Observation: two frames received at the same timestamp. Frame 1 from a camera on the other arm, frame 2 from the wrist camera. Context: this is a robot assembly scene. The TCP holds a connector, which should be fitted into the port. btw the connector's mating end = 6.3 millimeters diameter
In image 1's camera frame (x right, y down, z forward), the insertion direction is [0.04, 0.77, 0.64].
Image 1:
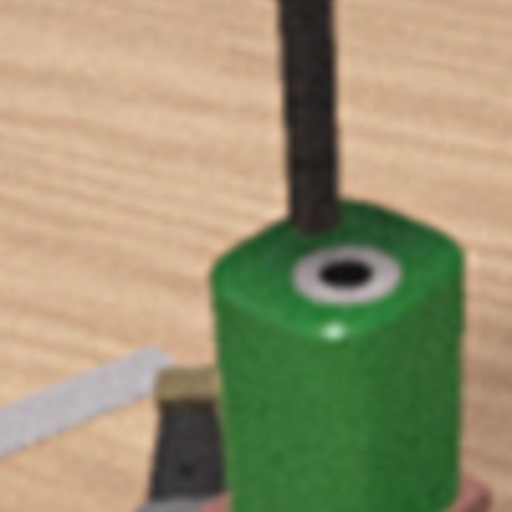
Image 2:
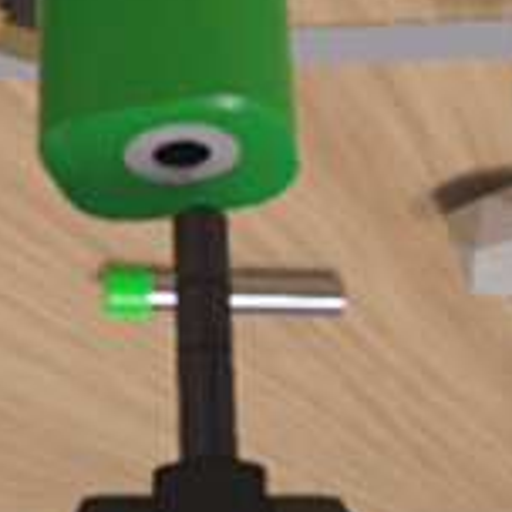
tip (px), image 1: (315,226)
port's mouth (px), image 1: (346,274)
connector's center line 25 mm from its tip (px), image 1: (306,22)
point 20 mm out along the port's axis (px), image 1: (342,119)
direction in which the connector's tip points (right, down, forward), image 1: [0.04, 0.77, 0.64]
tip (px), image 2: (199,213)
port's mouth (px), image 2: (181,154)
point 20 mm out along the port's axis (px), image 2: (187,321)
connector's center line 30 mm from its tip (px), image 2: (208,472)
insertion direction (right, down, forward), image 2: [0.00, -0.95, 0.32]
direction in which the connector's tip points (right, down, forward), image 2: [0.00, -0.95, 0.32]
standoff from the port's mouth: 6 mm
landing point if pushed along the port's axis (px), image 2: (198,168)
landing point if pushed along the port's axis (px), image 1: (316,268)

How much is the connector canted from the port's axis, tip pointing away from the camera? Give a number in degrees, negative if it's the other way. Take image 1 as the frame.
0

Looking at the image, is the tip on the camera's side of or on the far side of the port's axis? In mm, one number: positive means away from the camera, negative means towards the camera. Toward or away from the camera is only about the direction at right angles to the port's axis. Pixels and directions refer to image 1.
2

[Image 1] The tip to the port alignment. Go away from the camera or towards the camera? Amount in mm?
towards, 2 mm

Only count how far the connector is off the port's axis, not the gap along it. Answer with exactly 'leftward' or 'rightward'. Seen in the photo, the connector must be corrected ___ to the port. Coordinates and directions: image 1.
rightward

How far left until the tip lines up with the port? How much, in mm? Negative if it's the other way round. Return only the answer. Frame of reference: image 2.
2

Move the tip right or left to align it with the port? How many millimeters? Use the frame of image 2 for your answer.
left, 2 mm
